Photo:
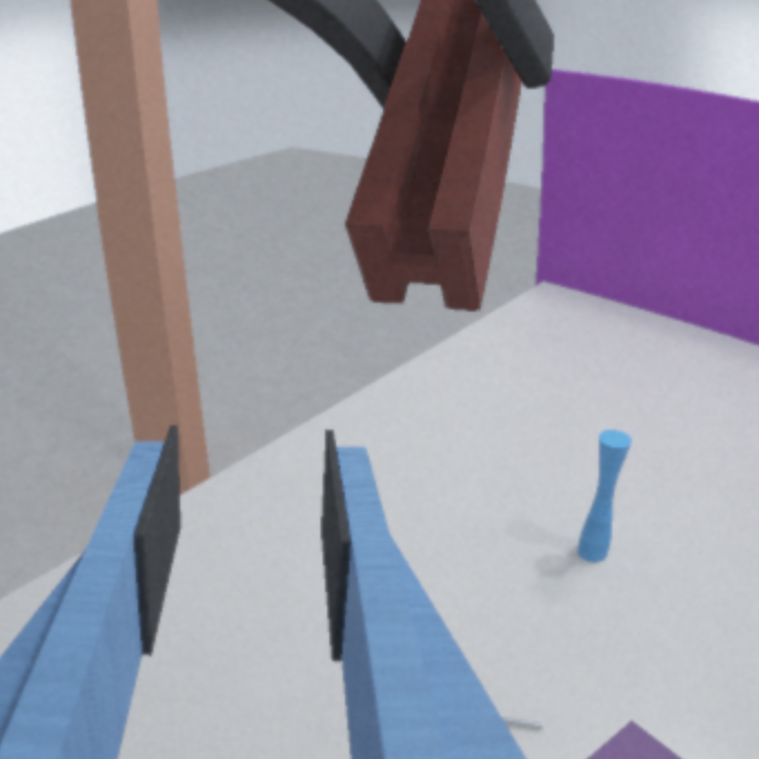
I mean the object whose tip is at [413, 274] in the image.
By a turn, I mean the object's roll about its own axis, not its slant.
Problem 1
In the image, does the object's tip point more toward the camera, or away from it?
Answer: toward
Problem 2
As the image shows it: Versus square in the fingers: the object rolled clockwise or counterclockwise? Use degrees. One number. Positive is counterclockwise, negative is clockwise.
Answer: -20
